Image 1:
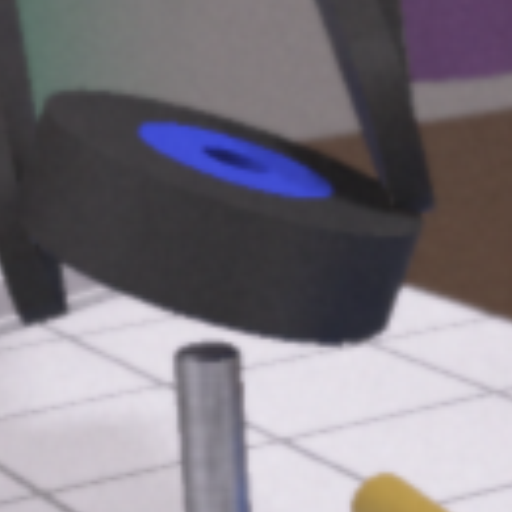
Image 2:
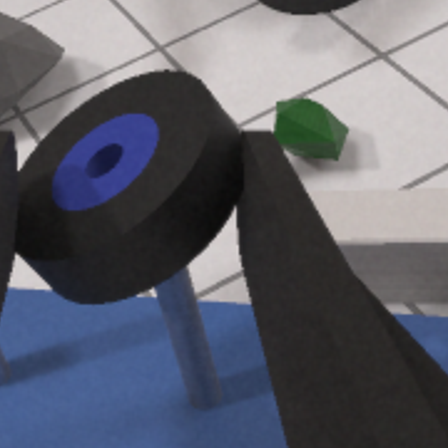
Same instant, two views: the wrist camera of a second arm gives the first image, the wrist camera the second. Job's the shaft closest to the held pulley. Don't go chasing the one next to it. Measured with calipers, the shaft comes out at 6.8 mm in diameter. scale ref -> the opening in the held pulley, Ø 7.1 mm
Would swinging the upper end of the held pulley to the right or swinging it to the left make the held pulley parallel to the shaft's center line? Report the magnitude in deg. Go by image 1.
Left, 21°
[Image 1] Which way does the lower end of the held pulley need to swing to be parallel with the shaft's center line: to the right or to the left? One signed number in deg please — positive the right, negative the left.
21
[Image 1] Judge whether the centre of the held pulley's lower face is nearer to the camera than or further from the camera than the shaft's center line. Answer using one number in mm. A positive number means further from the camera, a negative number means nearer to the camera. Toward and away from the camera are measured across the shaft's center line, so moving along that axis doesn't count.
5
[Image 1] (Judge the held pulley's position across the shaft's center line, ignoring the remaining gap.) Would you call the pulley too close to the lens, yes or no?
No
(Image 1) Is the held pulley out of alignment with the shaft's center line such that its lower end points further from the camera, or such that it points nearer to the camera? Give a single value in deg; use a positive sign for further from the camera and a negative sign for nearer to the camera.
2
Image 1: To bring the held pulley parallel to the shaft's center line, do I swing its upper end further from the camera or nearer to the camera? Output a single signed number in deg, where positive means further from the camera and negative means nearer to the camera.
2
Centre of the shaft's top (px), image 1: (206, 348)
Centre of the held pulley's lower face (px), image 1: (201, 269)
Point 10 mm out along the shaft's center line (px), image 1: (199, 249)
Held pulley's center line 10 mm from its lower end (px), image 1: (231, 175)
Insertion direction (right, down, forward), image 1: [0.05, 0.96, 0.29]
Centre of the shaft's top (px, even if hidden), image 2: (153, 217)
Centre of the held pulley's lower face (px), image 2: (144, 208)
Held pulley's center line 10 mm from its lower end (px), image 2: (109, 167)
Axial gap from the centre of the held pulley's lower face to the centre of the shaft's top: 7 mm
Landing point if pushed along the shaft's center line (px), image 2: (153, 237)
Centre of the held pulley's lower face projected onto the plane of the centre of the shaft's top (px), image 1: (205, 336)
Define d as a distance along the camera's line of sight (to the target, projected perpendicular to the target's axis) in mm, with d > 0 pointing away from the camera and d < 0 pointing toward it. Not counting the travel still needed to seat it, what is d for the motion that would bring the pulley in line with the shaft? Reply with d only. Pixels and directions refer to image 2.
5
